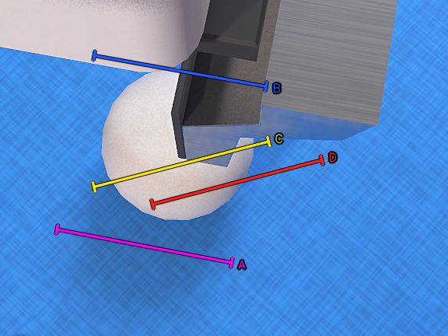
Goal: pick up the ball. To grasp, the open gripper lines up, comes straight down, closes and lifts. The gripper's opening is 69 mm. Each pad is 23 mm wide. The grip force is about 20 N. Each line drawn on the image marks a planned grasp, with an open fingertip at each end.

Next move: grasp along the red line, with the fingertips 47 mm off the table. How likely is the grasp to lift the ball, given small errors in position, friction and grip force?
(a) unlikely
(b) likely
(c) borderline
a
